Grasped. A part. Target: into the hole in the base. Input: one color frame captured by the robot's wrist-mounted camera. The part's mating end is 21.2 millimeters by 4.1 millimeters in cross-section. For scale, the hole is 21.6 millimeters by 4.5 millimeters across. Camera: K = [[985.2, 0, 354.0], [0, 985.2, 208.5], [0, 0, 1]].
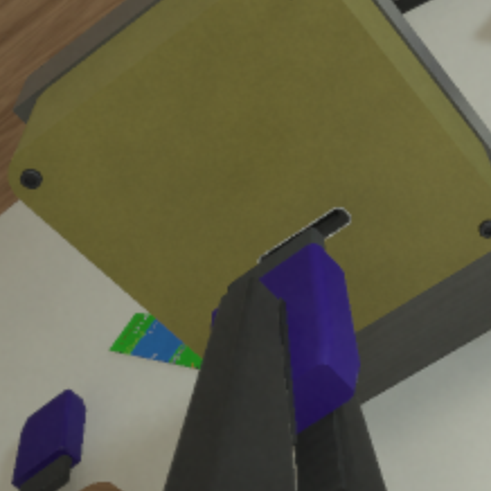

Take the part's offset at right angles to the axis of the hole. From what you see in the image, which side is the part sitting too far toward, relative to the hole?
The left

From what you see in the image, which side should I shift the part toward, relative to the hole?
The right

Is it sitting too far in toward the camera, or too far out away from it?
Too far in toward the camera

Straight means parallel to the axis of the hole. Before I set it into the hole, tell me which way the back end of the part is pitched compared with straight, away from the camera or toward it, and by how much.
Toward the camera by 4°

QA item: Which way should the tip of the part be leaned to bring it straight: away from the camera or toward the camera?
The tip should be leaned 4° toward the camera.
